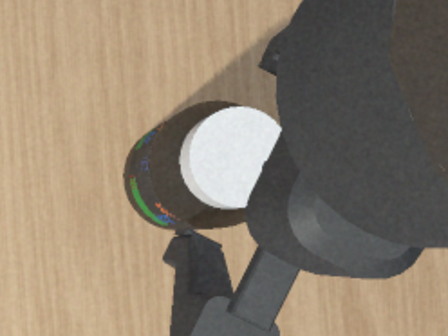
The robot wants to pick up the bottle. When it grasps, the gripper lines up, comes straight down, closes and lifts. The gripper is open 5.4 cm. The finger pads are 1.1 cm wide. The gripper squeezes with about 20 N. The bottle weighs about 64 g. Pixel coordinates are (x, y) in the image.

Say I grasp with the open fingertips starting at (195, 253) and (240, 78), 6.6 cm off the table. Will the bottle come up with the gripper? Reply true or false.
true
